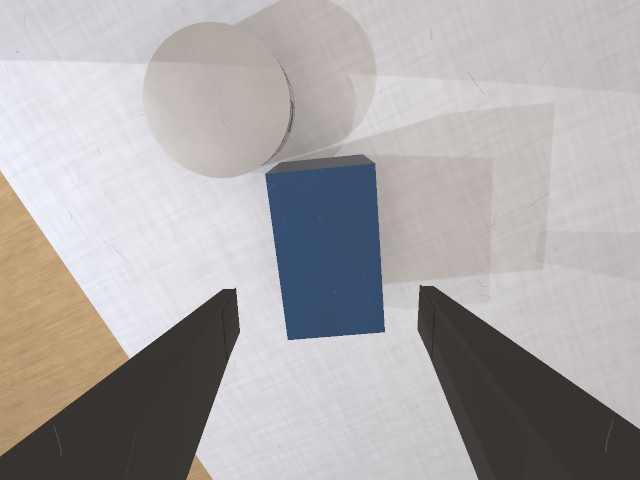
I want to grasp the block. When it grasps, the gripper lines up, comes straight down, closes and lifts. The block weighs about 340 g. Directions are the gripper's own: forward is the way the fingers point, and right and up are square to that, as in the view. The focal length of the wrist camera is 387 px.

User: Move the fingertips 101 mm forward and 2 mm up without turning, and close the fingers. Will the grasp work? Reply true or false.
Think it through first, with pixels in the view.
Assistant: Open fingertips: [273, 233] and [380, 231]
Their height above the table: 40 mm
Way in: clear.
The fingers overlap it by 30 mm from their tips.
Width at the pads: 58 mm
Once gripped, the pads press on it about 5° from head-on.
Weight: about 340 g
Center of mass: [328, 240], 7 mm horizontally from the middle of where it's gripped
The pads can hold that.
Answer: true

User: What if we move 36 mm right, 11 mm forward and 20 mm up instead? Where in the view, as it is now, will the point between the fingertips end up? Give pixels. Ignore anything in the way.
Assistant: [421, 244]

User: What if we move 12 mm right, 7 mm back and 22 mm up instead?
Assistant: [362, 258]
